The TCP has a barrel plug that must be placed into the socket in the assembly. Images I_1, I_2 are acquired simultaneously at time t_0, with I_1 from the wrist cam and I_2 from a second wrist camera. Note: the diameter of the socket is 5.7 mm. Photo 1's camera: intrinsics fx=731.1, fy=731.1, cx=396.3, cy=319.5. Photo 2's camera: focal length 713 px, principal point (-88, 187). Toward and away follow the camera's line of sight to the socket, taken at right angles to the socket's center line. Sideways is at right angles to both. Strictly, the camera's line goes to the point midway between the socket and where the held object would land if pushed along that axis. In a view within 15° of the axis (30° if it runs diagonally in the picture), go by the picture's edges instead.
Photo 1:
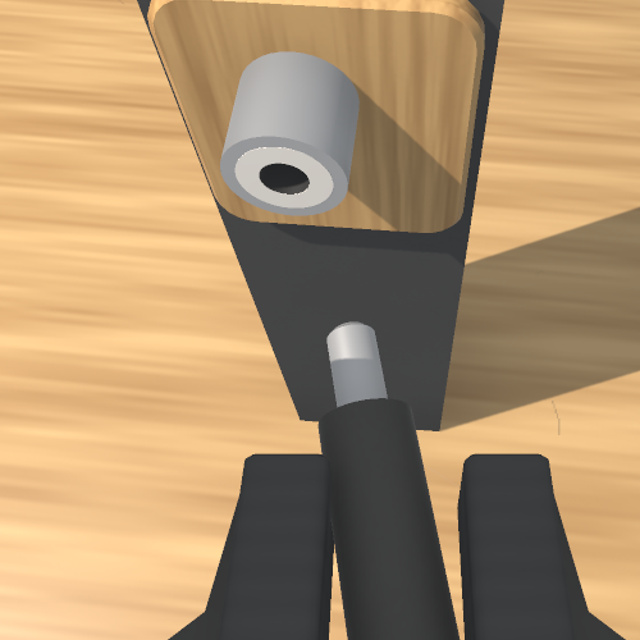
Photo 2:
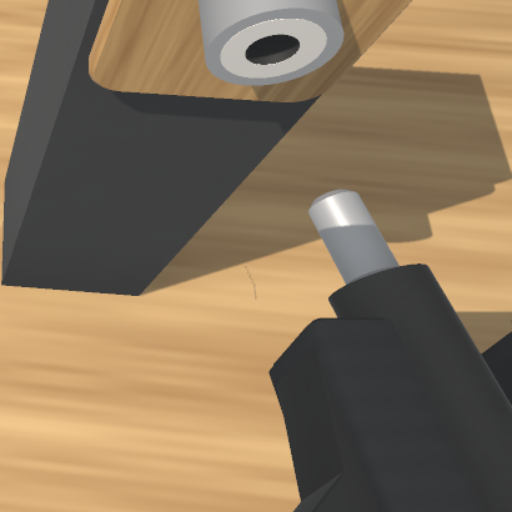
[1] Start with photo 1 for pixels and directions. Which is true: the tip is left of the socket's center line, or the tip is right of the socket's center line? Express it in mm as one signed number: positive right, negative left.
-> 10

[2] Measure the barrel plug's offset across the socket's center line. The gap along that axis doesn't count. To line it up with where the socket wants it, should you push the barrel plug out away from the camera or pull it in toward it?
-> Pull in

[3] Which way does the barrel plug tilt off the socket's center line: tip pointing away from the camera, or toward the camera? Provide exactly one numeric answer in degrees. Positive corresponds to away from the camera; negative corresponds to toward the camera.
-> 7

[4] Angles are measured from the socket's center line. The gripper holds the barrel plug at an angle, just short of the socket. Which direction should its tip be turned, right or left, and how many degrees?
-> Right, 14 degrees

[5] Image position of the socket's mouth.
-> (284, 179)

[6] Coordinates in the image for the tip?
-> (349, 330)

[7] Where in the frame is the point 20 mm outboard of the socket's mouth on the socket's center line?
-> (253, 340)

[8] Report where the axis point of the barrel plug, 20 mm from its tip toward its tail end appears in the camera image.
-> (379, 501)

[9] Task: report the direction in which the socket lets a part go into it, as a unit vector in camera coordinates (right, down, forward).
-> [0.09, -0.89, 0.44]

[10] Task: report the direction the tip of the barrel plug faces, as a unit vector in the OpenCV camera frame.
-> [-0.18, -0.85, 0.50]

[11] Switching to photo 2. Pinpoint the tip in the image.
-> (329, 197)

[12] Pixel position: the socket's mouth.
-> (272, 49)

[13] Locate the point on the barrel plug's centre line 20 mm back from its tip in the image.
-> (421, 364)

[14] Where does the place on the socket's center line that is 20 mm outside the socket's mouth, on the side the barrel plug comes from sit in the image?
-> (298, 207)

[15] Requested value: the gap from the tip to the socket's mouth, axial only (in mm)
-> 14

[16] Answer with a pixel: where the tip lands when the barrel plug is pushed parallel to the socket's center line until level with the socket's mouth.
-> (310, 96)

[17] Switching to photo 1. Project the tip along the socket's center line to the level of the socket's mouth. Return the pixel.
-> (362, 227)
